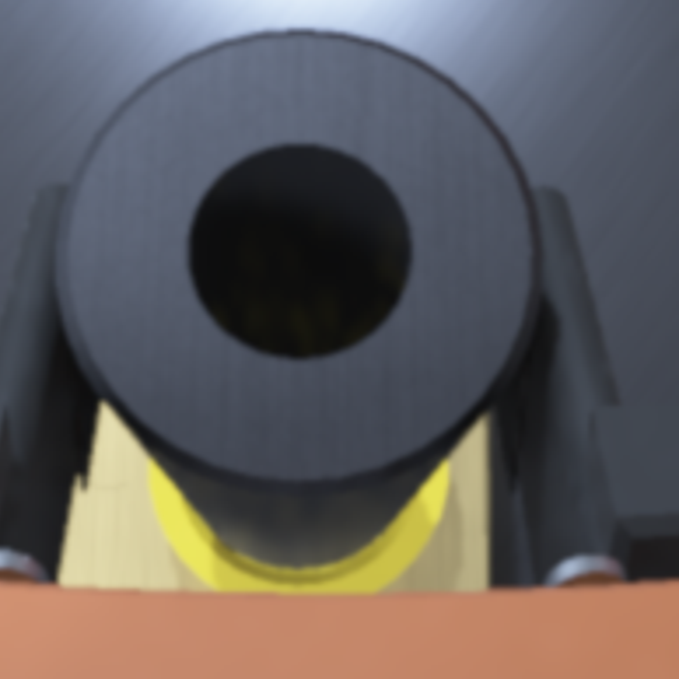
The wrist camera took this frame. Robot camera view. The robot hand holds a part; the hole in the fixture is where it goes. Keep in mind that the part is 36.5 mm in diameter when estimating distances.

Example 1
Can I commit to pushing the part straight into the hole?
Yes. It's lined up and straight, so push it straight in.
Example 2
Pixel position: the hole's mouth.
(298, 465)
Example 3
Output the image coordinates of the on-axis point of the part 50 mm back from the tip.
(298, 413)
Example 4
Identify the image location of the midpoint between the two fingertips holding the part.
(299, 285)
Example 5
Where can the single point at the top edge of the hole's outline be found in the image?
(298, 359)
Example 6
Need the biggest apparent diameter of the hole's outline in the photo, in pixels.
221 px
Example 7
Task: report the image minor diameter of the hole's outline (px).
213 px
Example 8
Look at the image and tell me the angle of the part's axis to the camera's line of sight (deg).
7 degrees
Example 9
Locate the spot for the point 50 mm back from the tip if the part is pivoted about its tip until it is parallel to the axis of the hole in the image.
(299, 415)
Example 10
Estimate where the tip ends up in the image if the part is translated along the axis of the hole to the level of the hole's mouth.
(298, 467)
